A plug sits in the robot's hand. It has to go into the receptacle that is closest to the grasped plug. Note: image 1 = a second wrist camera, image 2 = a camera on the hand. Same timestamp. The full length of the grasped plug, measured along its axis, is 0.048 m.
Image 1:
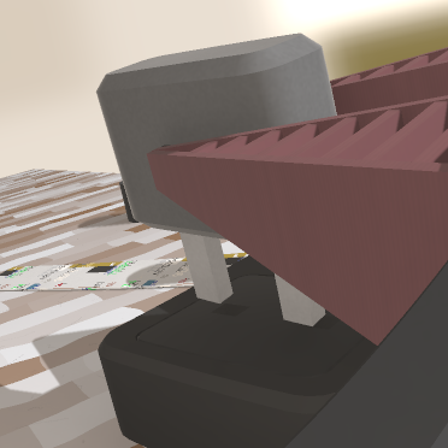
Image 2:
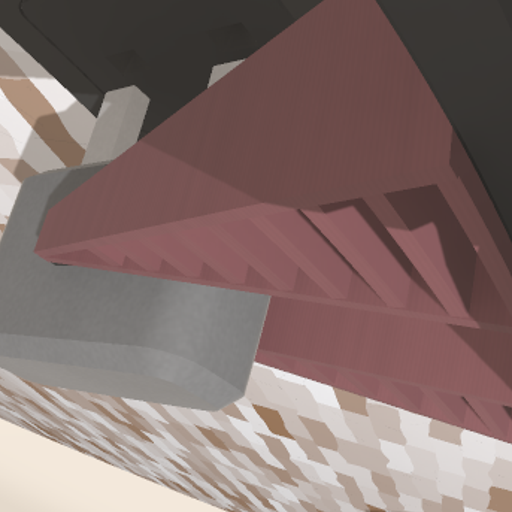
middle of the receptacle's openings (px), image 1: [272, 315]
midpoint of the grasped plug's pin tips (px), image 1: [257, 308]
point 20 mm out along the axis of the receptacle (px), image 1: [253, 216]
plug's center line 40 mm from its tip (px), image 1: [207, 100]
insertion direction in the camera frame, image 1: [0.24, 0.97, 0.08]
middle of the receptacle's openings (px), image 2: [176, 50]
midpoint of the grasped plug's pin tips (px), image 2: [180, 81]
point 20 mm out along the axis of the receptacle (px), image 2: [124, 153]
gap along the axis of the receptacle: 3.1 mm
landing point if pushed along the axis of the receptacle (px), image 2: [188, 66]
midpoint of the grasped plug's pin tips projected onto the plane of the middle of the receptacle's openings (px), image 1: [260, 323]
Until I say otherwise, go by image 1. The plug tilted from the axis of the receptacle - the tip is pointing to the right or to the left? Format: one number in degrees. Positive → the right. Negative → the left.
+1
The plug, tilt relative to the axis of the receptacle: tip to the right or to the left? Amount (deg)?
right, 1°
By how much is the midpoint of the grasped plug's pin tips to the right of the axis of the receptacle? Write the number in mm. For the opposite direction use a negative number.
-2.5
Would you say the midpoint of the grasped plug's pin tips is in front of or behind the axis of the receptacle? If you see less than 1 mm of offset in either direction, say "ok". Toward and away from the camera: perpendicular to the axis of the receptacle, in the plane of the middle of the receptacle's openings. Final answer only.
in front
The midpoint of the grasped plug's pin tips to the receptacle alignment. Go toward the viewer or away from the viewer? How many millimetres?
away, 2.3 mm
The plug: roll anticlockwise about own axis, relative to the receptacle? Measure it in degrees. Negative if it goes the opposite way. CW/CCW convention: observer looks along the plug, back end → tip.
-2
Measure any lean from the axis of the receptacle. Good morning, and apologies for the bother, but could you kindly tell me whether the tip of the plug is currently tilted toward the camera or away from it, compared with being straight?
Away
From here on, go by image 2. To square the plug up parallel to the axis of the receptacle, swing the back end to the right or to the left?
left
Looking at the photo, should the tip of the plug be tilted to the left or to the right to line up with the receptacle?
To the right.
